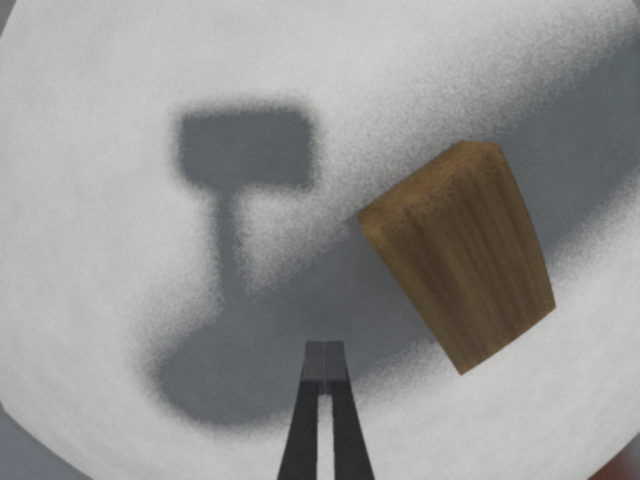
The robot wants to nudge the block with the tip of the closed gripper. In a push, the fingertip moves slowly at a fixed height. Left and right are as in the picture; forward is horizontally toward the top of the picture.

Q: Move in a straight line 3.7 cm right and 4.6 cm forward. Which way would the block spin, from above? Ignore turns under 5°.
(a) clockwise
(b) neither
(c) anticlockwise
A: a
